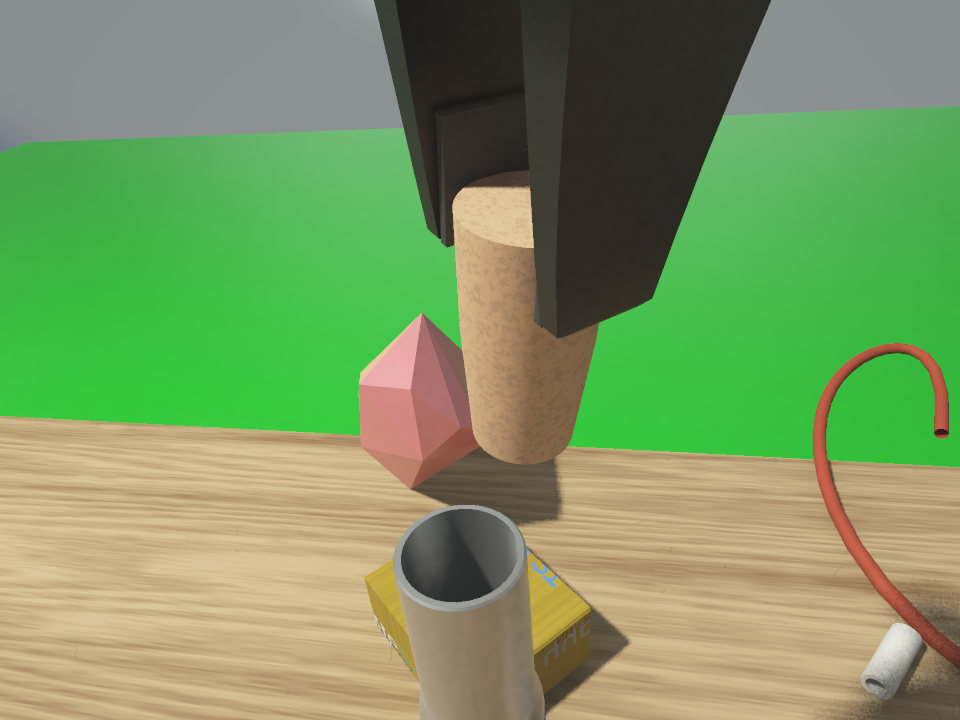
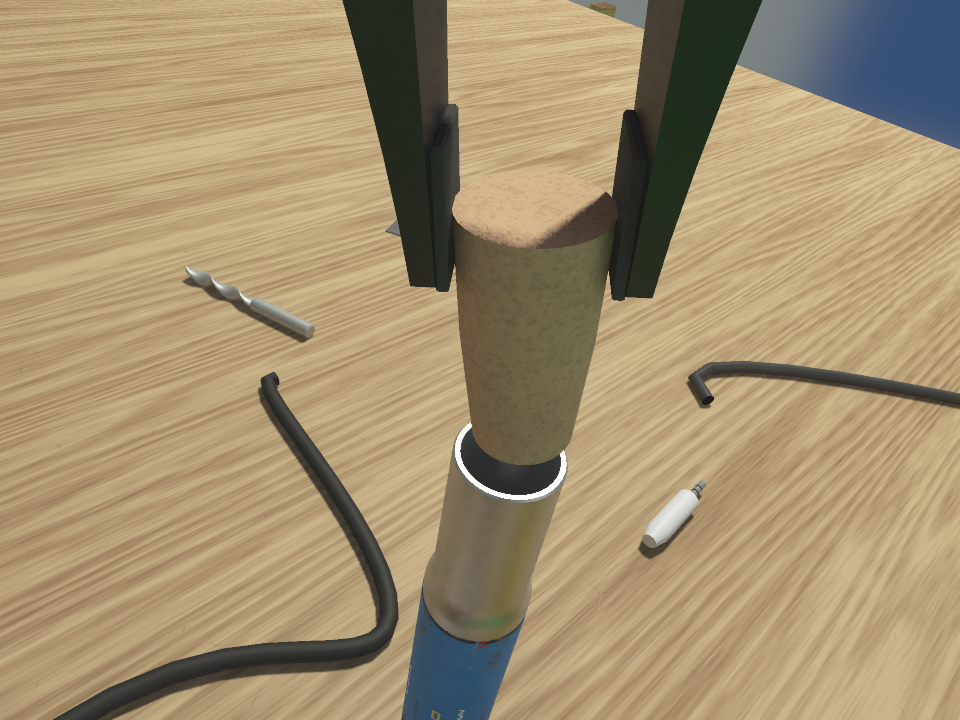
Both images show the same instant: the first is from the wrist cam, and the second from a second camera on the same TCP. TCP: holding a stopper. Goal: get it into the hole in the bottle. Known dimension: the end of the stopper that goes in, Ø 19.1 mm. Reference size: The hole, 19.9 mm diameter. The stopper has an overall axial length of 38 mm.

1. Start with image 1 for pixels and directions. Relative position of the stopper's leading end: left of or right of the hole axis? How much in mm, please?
Right, 12 mm
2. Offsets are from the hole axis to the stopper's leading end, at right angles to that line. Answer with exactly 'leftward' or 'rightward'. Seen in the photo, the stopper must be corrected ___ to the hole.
leftward
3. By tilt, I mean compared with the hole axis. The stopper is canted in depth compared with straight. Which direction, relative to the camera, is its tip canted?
Away from the camera
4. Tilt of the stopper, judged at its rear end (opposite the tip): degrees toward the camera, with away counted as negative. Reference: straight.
7°
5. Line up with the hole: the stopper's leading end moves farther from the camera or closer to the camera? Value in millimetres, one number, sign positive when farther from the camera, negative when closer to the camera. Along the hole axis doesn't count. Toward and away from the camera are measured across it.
-6
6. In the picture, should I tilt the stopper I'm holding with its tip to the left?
No
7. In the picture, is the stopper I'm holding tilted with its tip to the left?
Yes
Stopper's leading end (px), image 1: [522, 426]
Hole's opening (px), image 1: [459, 552]
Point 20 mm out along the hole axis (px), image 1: [446, 463]
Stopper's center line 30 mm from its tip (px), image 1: [531, 263]
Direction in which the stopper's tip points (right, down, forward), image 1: [0.00, 0.77, 0.64]
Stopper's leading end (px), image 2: [522, 426]
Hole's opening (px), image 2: [510, 454]
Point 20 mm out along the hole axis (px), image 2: [530, 378]
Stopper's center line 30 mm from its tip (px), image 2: [531, 264]
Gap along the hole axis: 21 mm
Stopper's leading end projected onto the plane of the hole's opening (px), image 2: [500, 509]
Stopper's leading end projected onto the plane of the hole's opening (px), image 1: [528, 520]
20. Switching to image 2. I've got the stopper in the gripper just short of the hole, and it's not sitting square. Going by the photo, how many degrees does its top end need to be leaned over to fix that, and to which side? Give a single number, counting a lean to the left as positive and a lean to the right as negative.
-8°
